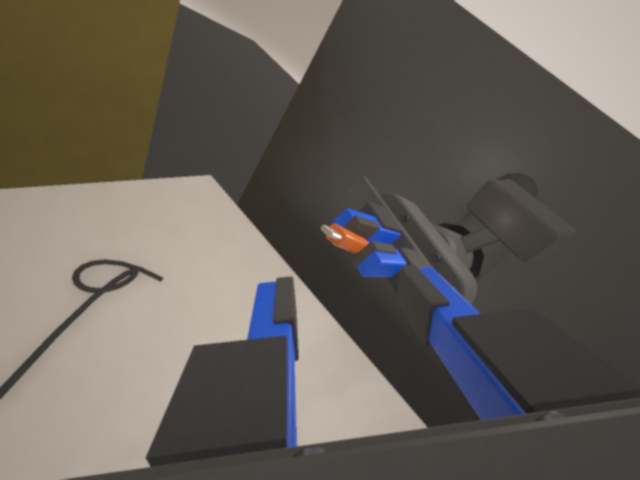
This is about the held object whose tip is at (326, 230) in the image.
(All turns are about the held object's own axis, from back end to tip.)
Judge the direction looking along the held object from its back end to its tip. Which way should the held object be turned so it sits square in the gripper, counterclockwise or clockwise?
counterclockwise
